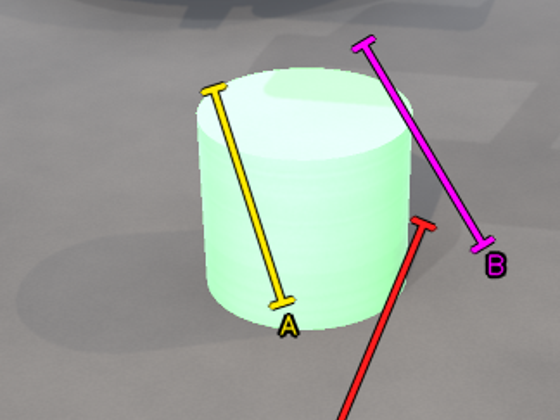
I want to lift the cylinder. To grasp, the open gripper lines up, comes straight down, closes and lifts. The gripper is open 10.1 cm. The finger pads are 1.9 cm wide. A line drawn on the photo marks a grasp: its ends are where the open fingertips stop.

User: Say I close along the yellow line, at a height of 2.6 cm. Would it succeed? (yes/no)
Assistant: yes
